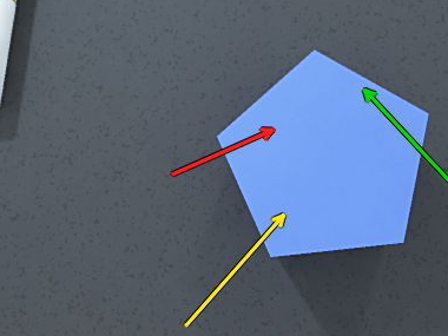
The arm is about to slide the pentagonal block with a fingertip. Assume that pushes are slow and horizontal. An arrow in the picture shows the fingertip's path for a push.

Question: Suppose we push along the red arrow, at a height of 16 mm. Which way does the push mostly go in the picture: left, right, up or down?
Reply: right

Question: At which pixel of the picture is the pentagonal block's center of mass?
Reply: (324, 167)

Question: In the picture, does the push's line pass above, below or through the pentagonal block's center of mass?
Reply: Above it

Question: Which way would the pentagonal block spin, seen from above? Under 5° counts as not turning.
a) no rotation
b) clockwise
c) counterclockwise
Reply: b
